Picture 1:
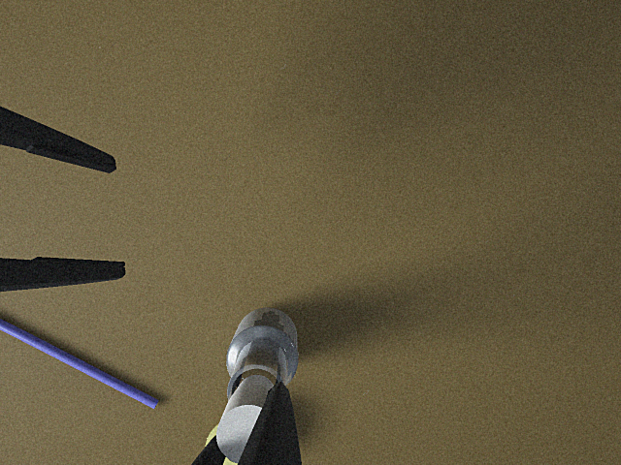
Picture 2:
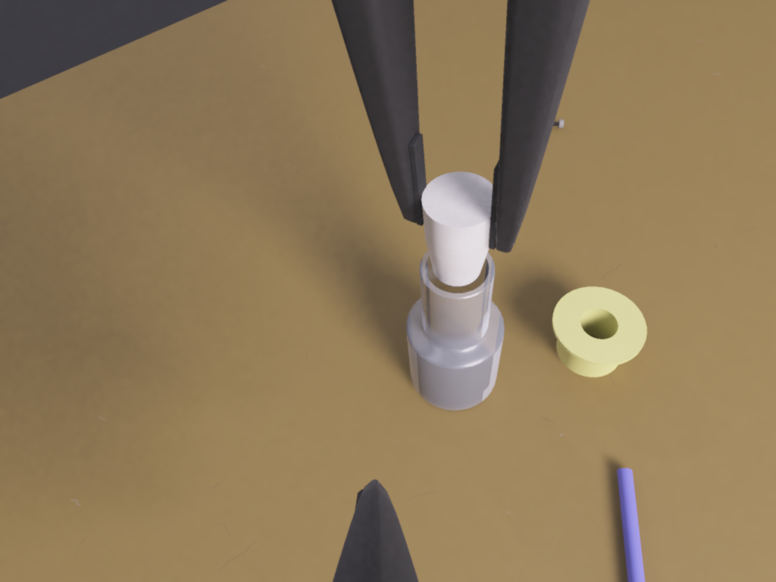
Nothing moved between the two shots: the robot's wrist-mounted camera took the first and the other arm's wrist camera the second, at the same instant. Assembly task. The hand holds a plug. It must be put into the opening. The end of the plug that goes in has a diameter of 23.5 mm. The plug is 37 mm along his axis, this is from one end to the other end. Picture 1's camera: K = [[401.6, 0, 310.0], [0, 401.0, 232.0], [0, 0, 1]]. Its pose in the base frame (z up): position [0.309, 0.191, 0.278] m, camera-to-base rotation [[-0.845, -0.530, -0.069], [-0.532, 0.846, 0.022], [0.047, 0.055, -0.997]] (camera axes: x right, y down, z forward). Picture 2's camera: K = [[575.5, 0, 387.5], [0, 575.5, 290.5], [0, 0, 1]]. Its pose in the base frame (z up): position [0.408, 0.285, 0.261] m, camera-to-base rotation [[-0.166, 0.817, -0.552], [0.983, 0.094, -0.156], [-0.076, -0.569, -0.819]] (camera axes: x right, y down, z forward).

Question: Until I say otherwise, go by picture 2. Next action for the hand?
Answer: It's lined up and straight, so push it straight in.
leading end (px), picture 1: x=256, y=392
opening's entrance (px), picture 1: x=256, y=392
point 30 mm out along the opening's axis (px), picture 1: x=249, y=425
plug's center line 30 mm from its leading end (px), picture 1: x=249, y=426
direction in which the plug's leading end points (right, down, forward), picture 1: [-0.04, -0.06, 1.00]
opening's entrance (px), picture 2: x=457, y=267
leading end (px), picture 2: x=456, y=266
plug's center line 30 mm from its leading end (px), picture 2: x=459, y=212
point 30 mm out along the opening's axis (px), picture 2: x=459, y=213
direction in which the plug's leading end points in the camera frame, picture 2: [0.07, 0.57, 0.82]
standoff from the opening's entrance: 0.2 mm
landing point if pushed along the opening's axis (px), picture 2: x=456, y=266
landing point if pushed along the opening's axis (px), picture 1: x=256, y=392
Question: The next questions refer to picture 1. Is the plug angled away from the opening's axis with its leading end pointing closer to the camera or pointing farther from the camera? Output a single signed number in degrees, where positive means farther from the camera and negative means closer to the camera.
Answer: 0
